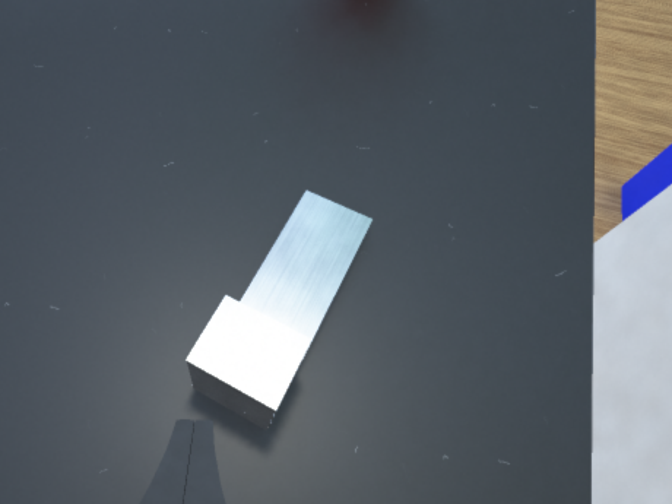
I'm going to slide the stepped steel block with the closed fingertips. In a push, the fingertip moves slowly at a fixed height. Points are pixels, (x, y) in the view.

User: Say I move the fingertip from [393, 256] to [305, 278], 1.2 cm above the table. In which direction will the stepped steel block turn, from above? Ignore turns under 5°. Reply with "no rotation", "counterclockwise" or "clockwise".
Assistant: counterclockwise
